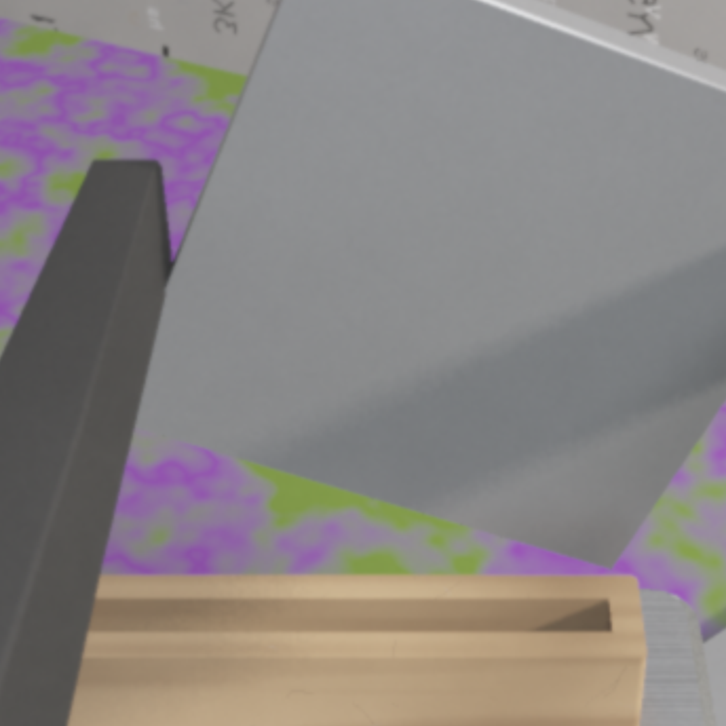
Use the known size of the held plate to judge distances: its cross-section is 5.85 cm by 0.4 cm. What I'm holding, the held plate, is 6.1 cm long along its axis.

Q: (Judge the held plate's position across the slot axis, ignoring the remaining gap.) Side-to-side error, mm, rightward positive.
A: 3.4 mm
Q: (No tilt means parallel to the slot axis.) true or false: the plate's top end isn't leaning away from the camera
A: true
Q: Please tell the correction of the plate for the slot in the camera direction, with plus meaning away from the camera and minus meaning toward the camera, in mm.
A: -6.4 mm
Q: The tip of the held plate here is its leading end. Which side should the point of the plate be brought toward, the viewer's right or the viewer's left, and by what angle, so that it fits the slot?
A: The viewer's right, 23°
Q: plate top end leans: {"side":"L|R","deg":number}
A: {"side":"R","deg":23}
